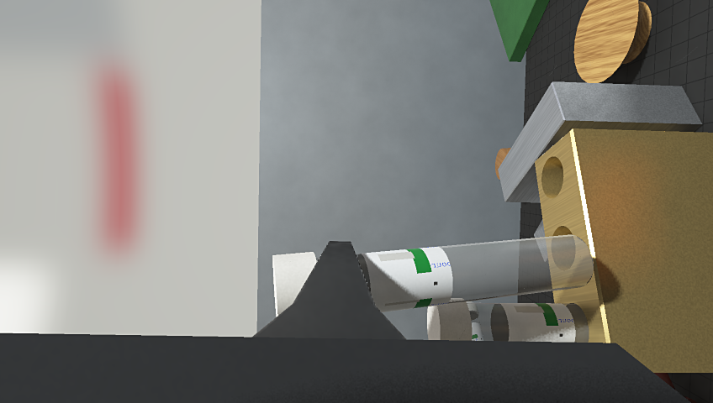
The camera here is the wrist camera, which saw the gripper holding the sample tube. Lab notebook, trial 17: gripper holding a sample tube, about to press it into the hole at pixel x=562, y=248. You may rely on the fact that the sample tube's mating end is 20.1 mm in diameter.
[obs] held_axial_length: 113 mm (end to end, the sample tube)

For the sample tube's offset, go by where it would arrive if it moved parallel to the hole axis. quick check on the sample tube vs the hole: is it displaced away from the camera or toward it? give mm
toward the camera, 32.6 mm
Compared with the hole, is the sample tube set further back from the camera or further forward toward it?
Further forward
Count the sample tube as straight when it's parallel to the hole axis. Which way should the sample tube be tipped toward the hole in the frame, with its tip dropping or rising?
dropping
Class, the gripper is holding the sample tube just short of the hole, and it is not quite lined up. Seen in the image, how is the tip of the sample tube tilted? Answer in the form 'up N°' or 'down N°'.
up 6°
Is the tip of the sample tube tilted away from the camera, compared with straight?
Yes
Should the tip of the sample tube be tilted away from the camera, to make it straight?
No
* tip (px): [575, 260]
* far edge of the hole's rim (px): [551, 248]
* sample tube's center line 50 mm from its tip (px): [455, 273]
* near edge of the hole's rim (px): [575, 247]
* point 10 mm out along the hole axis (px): [541, 247]
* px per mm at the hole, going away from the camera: 1.2
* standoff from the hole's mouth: 13.6 mm
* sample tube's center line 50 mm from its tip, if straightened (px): [446, 259]
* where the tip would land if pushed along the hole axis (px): [609, 261]
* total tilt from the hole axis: 11 deg
